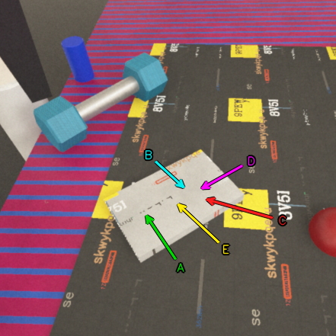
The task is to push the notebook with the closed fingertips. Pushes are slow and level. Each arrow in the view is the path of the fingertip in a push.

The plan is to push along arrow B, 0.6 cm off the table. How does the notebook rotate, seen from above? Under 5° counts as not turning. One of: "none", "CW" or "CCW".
CW
